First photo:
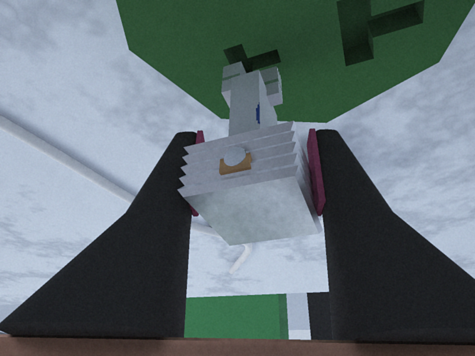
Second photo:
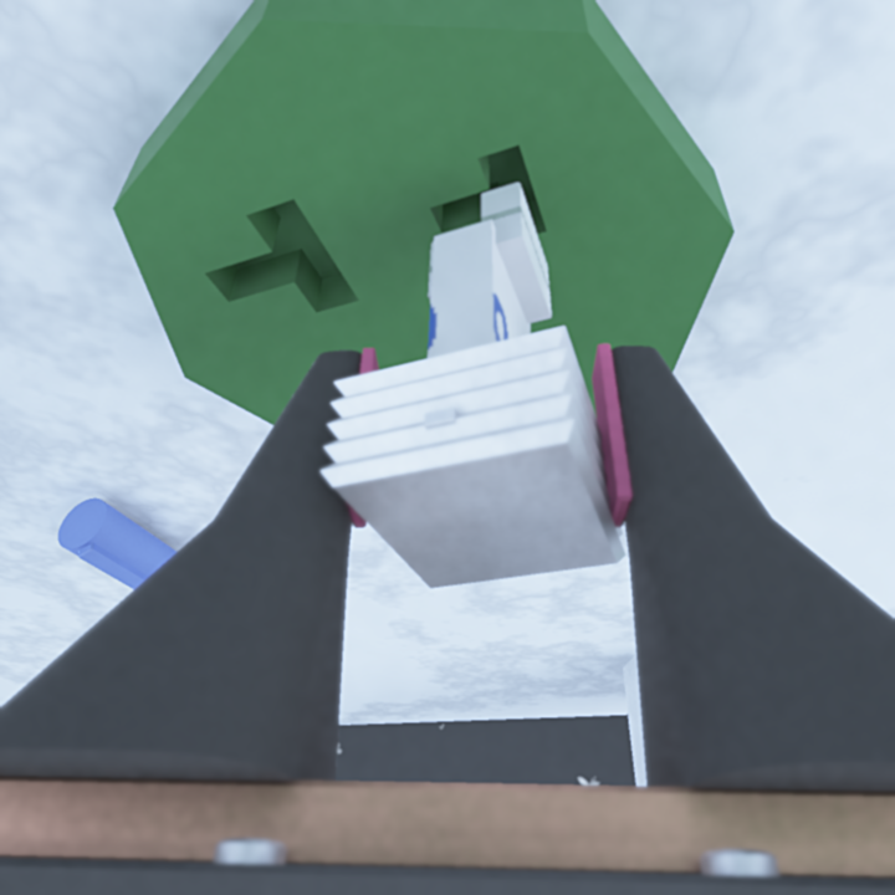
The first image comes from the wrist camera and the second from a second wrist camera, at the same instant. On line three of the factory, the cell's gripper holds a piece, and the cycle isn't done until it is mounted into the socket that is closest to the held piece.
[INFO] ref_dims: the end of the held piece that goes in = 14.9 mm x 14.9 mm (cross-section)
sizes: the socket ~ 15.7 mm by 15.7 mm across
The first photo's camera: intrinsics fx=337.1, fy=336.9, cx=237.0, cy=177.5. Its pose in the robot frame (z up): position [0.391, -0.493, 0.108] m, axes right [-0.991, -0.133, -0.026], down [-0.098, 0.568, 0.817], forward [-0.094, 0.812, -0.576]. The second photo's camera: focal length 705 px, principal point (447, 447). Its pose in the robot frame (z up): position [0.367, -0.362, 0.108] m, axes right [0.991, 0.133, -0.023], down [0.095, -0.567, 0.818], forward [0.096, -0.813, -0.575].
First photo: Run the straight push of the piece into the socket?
Yes. It's lined up and straight, so guide it straight in.
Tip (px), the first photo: (255, 78)
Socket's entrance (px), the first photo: (255, 63)
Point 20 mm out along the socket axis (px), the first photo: (255, 106)
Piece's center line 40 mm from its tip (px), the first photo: (256, 187)
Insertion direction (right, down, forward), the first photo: [0.03, -0.82, 0.58]
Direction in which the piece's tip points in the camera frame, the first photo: [0.02, -0.82, 0.58]
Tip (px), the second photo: (484, 237)
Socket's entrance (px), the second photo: (483, 205)
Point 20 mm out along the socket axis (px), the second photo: (484, 297)
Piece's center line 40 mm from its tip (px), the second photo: (486, 465)
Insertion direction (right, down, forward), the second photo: [0.02, -0.82, 0.57]
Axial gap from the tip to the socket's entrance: 7.4 mm
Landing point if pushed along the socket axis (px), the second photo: (483, 205)
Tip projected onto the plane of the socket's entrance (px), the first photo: (255, 63)

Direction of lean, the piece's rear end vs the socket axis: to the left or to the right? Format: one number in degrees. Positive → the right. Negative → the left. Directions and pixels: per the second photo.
0

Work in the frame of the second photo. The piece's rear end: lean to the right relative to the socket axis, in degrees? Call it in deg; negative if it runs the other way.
0
